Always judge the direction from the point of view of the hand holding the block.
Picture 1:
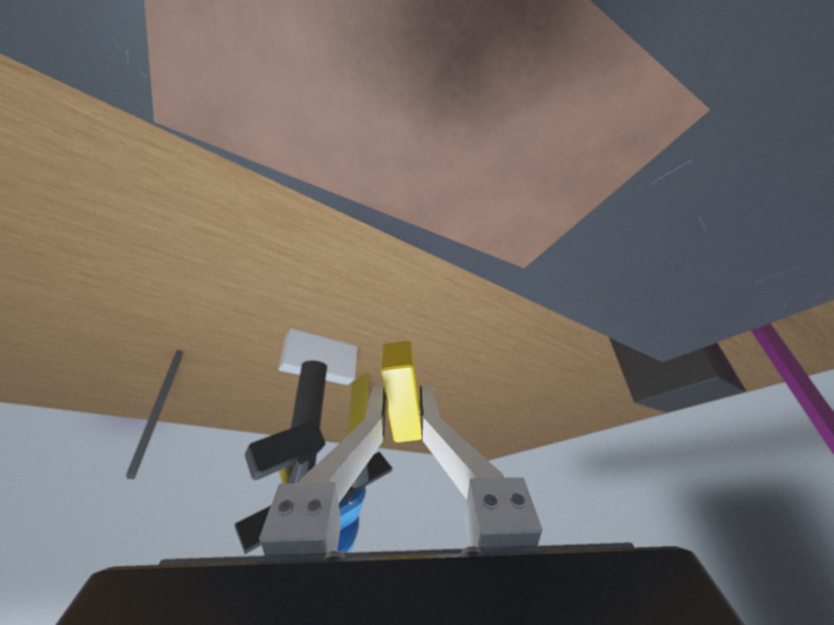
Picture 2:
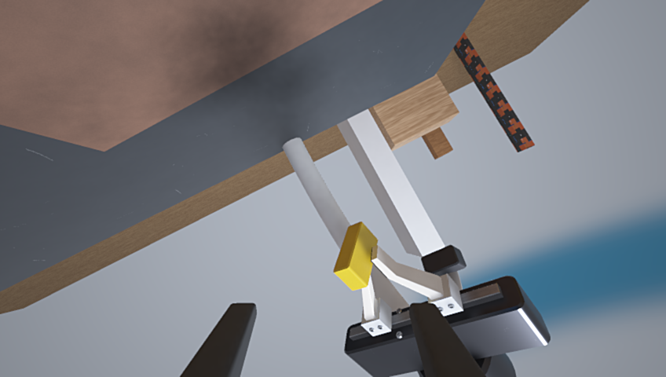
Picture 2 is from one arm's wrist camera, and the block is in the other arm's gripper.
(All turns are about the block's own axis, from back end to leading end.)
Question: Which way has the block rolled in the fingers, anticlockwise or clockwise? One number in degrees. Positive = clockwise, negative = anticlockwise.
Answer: -8

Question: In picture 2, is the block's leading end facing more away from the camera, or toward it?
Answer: toward
